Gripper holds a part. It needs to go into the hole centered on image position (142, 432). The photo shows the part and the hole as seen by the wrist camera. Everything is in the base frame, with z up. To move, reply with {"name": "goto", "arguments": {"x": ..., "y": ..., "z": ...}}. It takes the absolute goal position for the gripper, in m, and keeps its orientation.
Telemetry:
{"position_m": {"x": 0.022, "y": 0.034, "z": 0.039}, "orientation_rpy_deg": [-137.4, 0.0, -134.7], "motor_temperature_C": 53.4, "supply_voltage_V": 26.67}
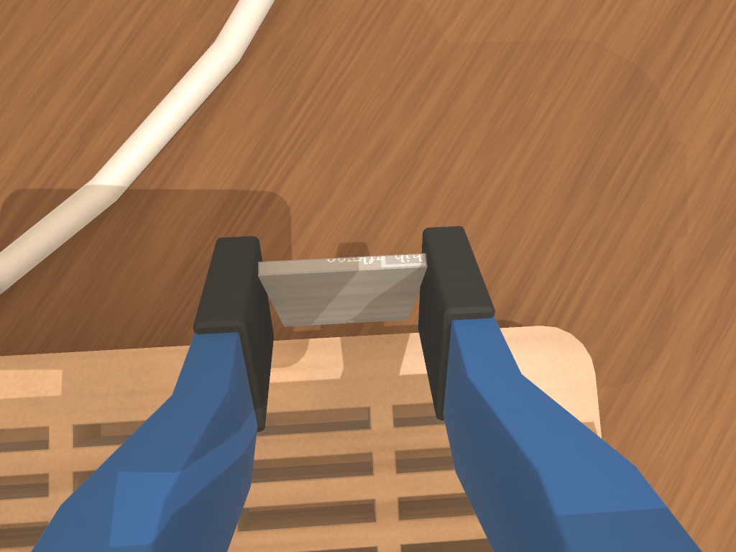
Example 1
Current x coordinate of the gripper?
0.022 m
